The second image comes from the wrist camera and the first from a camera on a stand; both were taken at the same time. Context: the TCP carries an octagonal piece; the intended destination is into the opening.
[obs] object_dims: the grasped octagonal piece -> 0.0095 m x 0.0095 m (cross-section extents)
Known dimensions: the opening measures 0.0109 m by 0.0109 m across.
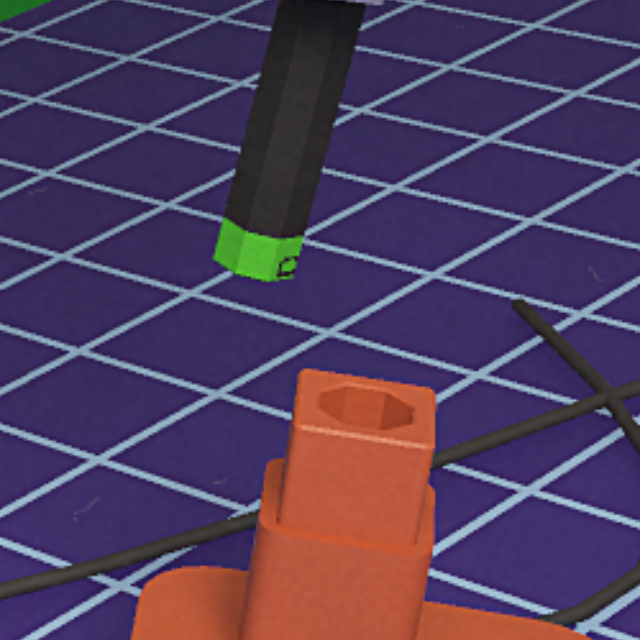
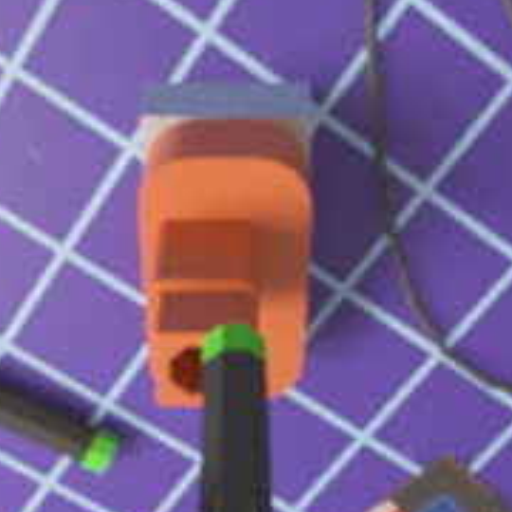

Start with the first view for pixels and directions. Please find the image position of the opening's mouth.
(366, 406)
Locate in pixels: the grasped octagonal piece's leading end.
(253, 263)
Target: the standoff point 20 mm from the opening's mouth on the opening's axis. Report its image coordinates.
(393, 251)
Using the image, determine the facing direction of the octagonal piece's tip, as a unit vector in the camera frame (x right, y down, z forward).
[-0.16, 0.89, 0.43]
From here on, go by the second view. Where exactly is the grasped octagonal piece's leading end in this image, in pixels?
(235, 346)
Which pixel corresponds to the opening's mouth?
(201, 371)
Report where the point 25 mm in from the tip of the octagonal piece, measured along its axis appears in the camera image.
(235, 471)
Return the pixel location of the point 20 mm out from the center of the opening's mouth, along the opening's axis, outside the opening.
(197, 450)
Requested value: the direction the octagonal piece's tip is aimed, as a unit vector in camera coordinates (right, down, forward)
[0.00, -0.69, 0.72]
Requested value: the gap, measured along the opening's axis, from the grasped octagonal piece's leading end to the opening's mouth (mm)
13.2 mm
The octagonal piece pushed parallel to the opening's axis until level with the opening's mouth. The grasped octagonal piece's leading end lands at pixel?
(235, 298)
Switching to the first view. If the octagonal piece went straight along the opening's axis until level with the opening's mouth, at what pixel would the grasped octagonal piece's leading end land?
(237, 364)
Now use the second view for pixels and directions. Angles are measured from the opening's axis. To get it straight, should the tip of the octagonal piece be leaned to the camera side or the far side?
Lean it 5° to the far side.
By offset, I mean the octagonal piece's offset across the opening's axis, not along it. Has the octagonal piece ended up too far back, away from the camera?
No
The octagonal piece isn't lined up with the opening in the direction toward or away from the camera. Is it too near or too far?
Too near
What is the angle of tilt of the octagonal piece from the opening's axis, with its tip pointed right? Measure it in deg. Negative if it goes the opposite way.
0
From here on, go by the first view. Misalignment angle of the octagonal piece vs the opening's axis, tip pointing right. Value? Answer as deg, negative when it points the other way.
-5
